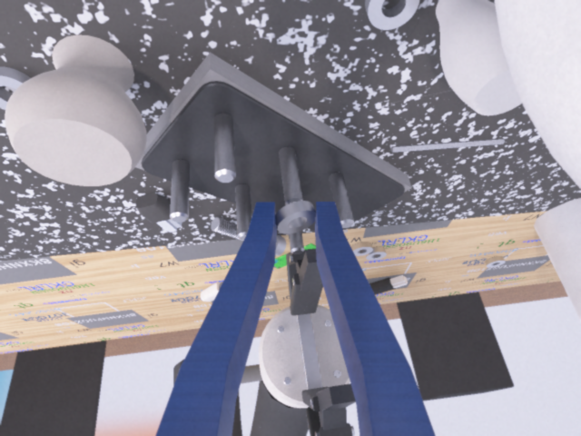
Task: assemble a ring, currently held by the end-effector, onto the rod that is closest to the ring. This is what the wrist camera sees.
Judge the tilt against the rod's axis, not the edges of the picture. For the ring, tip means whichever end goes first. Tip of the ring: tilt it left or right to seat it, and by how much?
Right by 12.2°
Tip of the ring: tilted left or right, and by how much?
Left by 12.2°
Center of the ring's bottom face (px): (293, 212)
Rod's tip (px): (294, 205)
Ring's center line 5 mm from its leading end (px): (297, 221)
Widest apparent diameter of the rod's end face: 13 px
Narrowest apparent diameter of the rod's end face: 7 px
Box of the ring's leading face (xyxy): [273, 200, 312, 224]
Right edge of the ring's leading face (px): (313, 206)
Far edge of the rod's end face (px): (294, 208)
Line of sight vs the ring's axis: 61.7°
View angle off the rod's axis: 58.7°
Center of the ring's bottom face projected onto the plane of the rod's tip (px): (292, 204)
